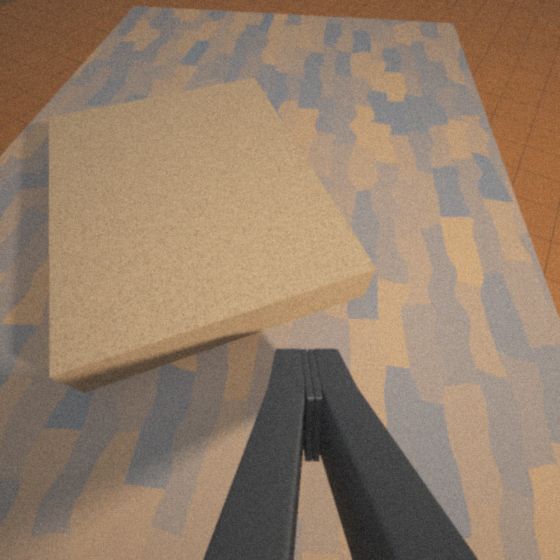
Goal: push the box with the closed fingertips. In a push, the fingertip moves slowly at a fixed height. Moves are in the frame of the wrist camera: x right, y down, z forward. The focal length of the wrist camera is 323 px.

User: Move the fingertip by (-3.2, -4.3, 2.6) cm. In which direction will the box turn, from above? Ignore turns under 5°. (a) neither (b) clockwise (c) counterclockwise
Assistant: a
